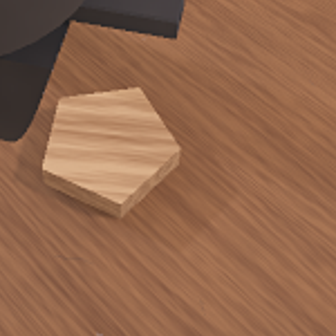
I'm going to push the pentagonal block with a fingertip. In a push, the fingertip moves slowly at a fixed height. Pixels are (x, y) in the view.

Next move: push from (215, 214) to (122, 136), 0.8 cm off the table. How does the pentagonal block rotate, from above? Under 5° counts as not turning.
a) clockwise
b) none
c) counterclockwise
c
